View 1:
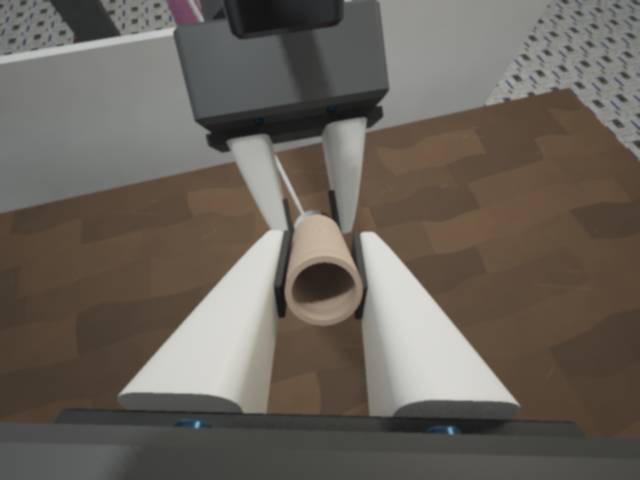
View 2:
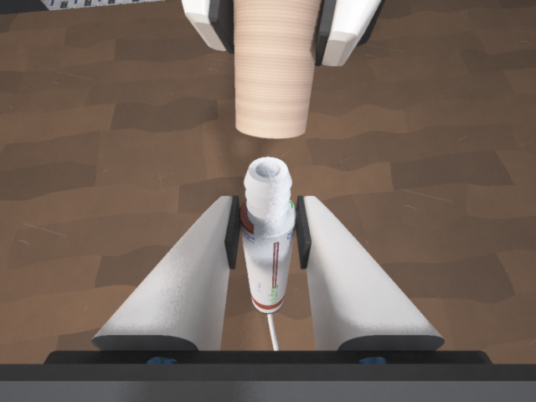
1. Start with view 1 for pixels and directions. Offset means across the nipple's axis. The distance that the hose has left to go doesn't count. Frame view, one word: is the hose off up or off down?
down

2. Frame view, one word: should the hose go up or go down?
up

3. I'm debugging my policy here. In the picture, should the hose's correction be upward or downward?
Upward

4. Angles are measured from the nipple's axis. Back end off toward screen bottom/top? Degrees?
Toward screen bottom, 16°
